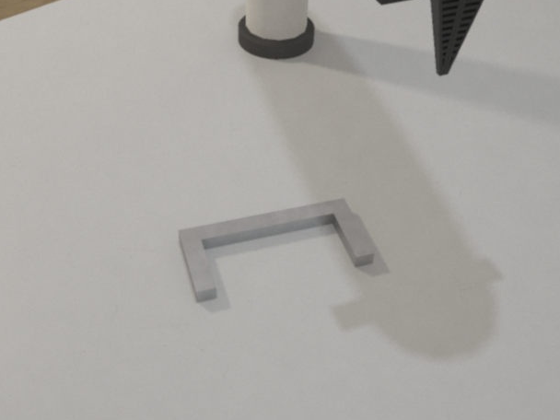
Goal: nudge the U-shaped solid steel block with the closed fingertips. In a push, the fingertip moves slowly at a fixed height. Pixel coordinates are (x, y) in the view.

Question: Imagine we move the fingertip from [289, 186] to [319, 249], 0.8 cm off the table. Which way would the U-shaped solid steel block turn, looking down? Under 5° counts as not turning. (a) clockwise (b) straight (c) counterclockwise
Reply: a
